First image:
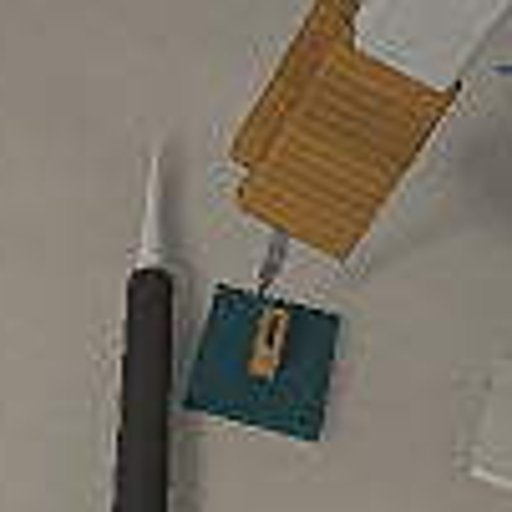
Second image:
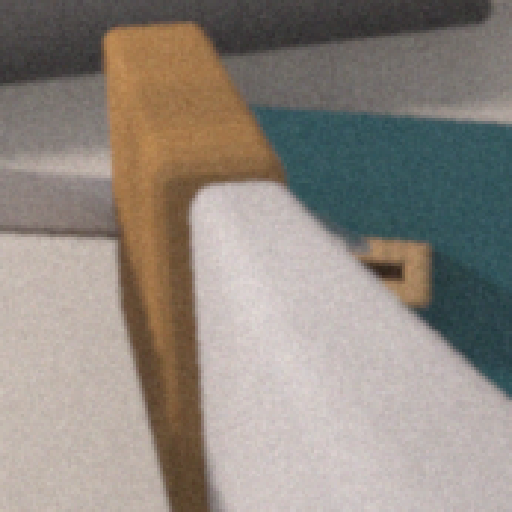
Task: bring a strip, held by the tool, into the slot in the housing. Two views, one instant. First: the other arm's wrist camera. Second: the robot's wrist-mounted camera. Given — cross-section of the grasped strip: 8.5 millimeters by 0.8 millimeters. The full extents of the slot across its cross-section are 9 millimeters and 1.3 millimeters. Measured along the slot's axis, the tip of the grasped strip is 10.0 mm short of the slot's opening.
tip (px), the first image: (265, 287)
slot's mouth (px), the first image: (273, 328)
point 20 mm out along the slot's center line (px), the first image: (297, 246)
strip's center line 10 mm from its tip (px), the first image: (273, 260)
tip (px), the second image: (324, 222)
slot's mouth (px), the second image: (348, 268)
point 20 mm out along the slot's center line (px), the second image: (322, 274)
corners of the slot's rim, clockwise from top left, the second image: (291, 255), (405, 265), (405, 282), (291, 272)
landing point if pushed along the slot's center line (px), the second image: (336, 222)
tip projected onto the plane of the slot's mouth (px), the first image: (254, 327)
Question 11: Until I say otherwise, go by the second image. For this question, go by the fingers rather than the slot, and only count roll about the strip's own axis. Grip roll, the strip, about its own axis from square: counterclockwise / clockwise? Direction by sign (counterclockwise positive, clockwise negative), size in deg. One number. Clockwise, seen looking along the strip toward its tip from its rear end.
-33
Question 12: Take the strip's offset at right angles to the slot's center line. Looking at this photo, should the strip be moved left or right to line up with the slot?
It should be moved right.
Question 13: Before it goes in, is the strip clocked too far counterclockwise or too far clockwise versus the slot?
clockwise
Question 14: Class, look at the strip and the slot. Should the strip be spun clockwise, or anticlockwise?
anticlockwise
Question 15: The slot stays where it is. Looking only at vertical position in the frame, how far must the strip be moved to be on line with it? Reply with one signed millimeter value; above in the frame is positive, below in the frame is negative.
-3.5 mm
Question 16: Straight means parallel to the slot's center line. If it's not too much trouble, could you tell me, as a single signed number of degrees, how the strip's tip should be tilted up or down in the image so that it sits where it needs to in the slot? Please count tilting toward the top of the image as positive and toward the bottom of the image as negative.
+2°
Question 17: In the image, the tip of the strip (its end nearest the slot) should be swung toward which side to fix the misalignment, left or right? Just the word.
left
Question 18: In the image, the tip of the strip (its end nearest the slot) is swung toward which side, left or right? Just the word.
right
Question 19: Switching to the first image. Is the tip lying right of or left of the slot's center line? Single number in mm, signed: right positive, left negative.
-3.4
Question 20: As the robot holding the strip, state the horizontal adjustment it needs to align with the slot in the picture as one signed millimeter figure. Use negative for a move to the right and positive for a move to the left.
-3.4 mm
